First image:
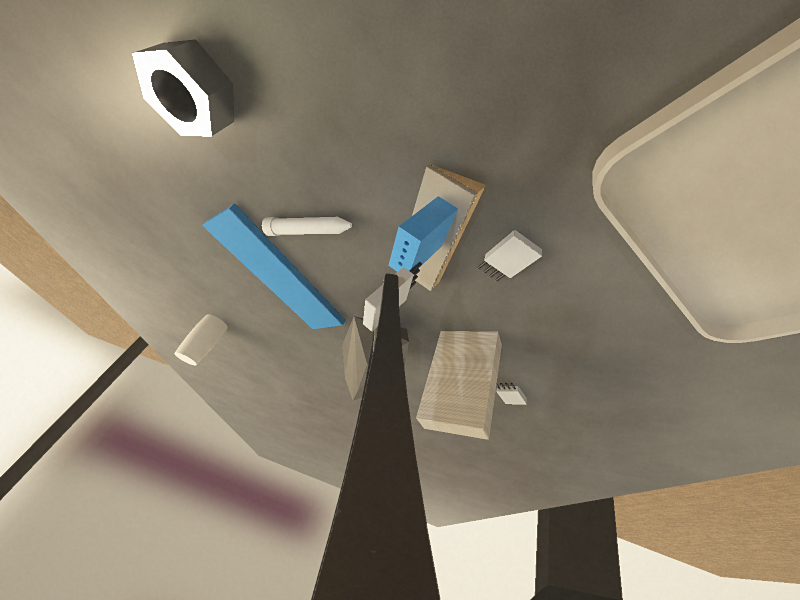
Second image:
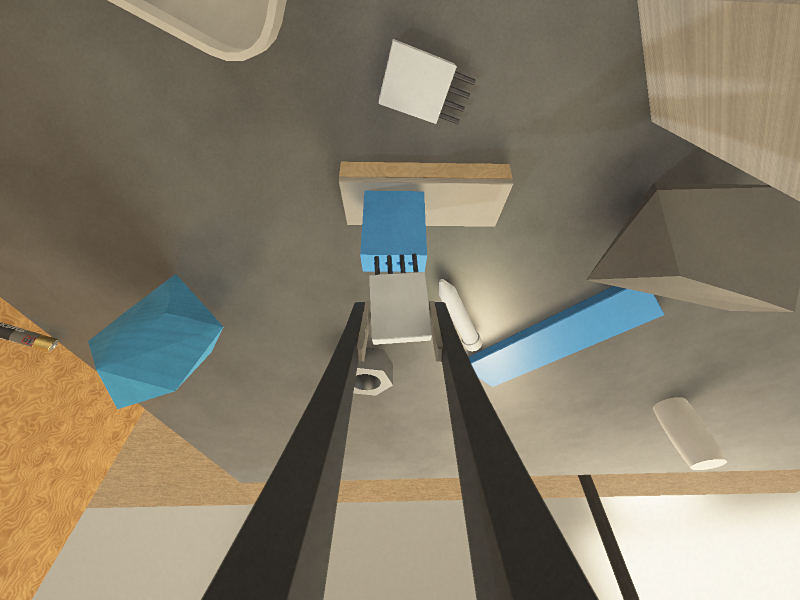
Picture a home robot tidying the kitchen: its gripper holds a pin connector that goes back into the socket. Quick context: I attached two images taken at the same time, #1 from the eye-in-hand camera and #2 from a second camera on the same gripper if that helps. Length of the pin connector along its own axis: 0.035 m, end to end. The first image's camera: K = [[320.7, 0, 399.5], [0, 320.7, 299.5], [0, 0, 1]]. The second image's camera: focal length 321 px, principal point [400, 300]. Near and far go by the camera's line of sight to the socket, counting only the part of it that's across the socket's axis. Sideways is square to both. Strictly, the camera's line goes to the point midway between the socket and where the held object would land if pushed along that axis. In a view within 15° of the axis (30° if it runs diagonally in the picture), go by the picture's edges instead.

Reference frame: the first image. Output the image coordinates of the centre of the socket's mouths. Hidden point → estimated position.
[403, 254]

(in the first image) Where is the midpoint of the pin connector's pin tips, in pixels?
[417, 273]

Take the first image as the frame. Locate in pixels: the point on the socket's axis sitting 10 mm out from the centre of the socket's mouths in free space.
[391, 264]

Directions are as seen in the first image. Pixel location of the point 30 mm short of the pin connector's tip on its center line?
[376, 309]

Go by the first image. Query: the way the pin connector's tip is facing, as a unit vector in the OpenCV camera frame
[0.64, -0.59, 0.50]

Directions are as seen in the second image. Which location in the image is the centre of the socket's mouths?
[393, 263]

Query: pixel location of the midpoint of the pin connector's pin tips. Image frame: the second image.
[395, 255]

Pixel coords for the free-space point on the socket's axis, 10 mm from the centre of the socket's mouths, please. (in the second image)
[393, 283]

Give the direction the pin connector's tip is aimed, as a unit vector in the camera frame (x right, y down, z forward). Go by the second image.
[-0.07, -0.91, 0.40]

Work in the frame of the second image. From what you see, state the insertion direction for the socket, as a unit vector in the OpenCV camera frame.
[0.00, -0.89, 0.45]

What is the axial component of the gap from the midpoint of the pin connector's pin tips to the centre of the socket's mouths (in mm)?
4 mm

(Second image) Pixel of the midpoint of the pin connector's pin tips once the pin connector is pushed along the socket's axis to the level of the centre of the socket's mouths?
[395, 247]

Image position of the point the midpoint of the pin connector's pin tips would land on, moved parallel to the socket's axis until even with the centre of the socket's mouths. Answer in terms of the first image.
[422, 268]

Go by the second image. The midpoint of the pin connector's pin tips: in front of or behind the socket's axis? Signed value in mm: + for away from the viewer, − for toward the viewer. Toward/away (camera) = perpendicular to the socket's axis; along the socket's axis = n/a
-12

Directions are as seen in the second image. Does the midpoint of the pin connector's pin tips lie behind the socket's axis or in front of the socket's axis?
in front

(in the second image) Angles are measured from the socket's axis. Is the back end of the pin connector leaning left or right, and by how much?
Right, 4.2°

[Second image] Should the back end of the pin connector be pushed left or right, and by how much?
Left, 4.2°

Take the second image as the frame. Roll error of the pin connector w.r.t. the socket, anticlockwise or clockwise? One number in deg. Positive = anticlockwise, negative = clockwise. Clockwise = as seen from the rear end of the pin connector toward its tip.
1.0

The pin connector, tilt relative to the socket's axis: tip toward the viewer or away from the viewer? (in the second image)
toward
